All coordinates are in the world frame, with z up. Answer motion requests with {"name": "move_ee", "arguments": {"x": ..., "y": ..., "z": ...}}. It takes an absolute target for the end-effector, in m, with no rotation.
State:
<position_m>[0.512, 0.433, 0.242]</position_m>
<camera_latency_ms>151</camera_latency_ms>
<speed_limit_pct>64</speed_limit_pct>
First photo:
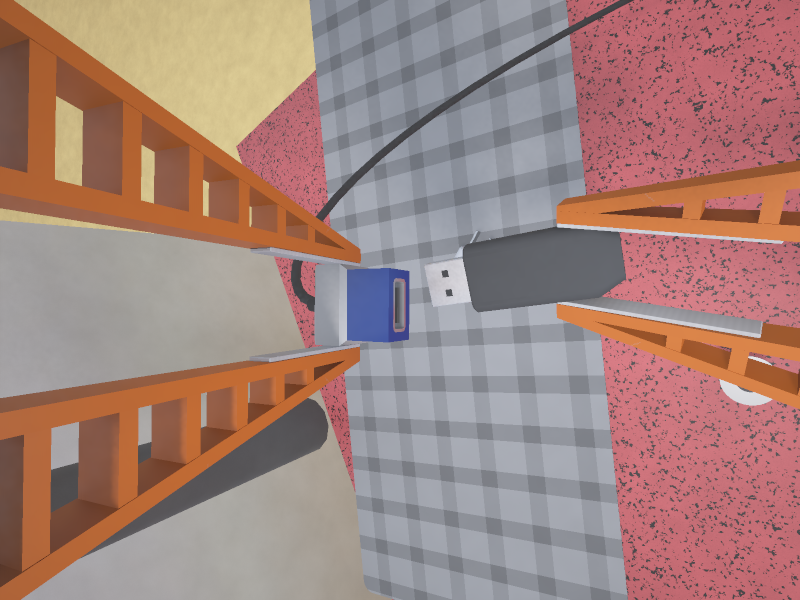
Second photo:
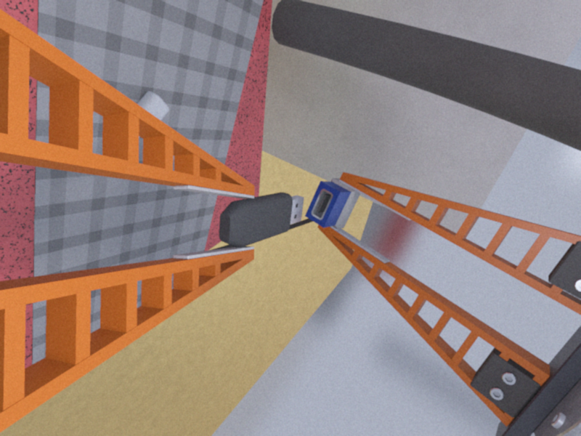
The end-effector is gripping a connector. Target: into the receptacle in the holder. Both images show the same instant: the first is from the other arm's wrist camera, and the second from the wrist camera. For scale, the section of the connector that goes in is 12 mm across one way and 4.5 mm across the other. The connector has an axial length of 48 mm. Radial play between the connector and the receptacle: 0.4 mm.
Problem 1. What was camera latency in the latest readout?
151 ms
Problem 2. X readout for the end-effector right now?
0.512 m
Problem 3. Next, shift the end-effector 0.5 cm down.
{"name": "move_ee", "arguments": {"x": 0.512, "y": 0.433, "z": 0.237}}
